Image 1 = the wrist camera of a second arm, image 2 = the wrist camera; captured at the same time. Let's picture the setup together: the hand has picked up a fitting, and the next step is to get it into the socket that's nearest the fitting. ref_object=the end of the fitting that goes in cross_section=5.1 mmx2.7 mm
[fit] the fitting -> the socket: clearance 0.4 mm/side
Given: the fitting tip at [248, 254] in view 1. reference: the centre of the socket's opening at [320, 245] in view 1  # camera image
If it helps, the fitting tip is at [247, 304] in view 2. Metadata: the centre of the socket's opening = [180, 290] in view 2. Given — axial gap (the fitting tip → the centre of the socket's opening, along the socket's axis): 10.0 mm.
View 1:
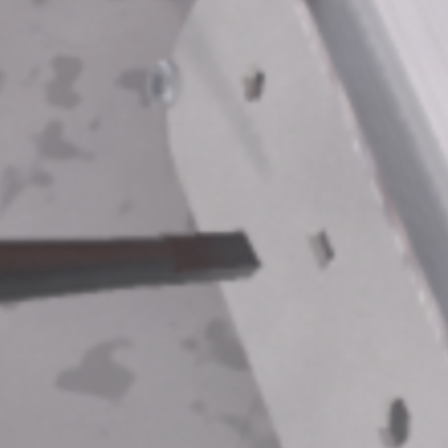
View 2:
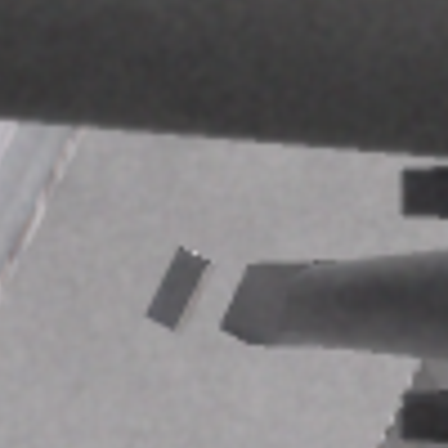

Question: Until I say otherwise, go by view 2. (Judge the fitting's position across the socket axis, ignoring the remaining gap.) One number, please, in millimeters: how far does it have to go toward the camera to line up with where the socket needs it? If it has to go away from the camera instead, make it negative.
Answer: +1.1 mm

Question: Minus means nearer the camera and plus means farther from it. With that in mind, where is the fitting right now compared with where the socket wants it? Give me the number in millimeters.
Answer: +1.1 mm

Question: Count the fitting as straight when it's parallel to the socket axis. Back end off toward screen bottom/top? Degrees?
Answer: Toward screen top, 8°

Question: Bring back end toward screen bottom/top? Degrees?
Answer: Toward screen bottom, 8°

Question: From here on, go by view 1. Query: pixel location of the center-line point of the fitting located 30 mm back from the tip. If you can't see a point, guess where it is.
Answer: [27, 269]

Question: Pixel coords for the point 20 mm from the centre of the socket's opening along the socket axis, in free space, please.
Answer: [174, 241]

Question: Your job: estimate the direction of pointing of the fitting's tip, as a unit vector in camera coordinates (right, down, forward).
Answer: [0.58, -0.05, 0.81]

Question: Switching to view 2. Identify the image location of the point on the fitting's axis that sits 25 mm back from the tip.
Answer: [404, 304]

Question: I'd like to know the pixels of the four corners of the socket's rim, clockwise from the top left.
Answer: [179, 245], [216, 264], [182, 335], [144, 315]

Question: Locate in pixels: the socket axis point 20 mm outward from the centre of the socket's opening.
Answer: [286, 333]

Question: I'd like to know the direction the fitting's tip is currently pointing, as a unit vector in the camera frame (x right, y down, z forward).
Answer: [-0.51, 0.00, 0.86]

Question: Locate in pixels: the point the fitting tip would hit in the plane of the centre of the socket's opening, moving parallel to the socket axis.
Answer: [197, 284]

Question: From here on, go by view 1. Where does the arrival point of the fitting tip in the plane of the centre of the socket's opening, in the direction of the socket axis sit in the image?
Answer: [318, 256]

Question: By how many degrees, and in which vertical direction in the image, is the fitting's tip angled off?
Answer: 4° up
